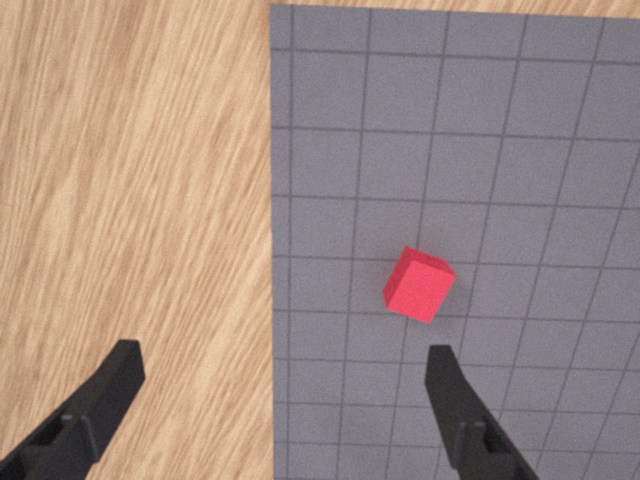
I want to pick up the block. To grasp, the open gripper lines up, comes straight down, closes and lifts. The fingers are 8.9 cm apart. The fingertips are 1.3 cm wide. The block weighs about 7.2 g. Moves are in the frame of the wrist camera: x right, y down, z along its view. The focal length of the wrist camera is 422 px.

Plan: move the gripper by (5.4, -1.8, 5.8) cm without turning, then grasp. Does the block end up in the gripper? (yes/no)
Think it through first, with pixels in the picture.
Open fingertips: (317, 282) and (514, 286)
Their height above the table: 0.7 cm
Way in: clear.
The fingers overlap it by 0.8 cm from their tips.
Width at the pads: 2.6 cm
Once gripped, the pads press on it head-on.
Weight: about 7.2 g
Center of mass: (417, 284), 0.1 cm horizontally from the middle of where it's gripped
The pads can hold that.
Answer: yes
